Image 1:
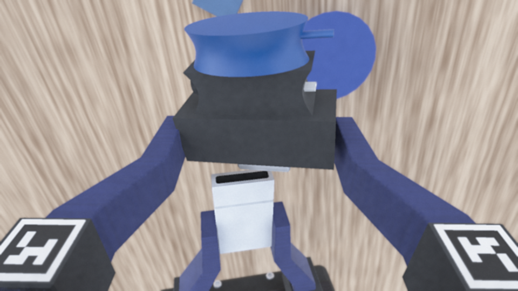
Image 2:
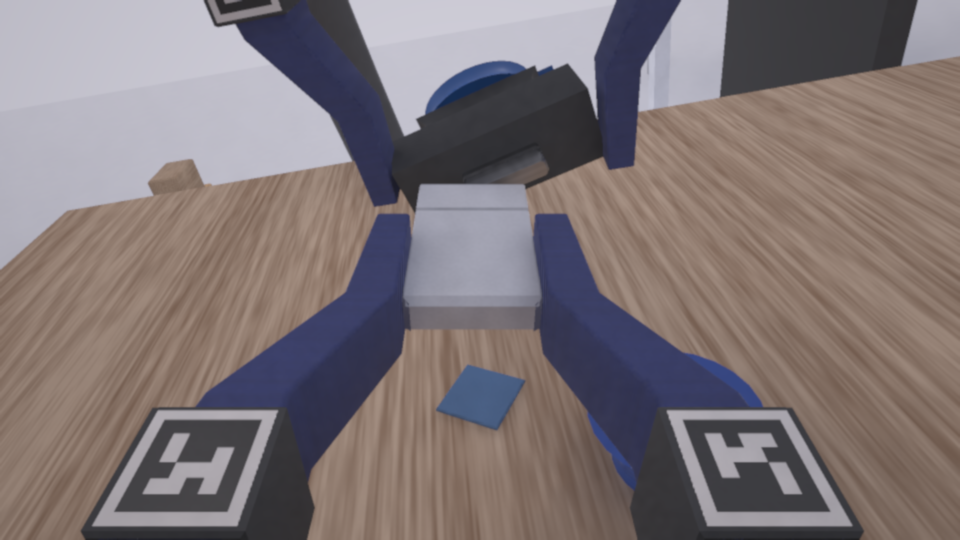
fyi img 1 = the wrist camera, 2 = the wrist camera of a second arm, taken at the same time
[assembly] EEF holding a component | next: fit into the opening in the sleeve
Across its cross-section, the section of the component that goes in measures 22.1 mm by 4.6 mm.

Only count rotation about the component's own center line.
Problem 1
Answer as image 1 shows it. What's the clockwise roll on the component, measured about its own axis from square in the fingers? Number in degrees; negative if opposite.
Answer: 12
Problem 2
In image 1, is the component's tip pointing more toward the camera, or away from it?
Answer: Away
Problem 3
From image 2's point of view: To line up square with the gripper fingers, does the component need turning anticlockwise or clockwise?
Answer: Clockwise
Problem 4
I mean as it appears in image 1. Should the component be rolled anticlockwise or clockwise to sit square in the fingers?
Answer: Anticlockwise
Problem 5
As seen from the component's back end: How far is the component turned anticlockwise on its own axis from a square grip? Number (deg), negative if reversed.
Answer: -12
